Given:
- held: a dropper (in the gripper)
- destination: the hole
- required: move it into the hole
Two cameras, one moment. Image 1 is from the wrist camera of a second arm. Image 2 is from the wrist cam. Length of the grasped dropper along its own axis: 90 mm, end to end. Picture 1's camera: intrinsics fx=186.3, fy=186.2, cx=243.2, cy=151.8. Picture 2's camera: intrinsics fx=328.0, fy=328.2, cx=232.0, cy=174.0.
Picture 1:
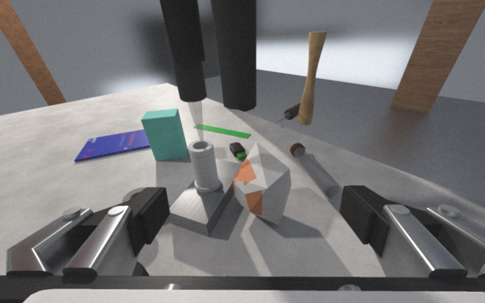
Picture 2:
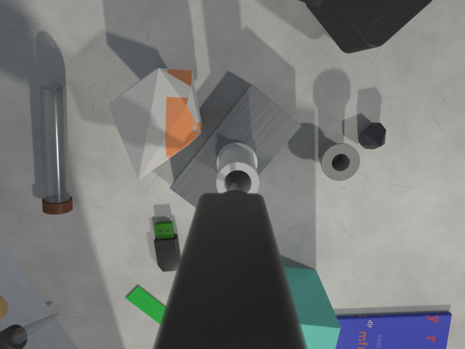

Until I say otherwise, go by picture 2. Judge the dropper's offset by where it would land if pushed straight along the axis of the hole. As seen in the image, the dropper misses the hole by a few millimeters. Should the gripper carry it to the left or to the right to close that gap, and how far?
To the right, 1.8 mm
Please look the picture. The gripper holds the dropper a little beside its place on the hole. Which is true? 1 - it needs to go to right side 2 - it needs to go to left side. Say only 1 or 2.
1
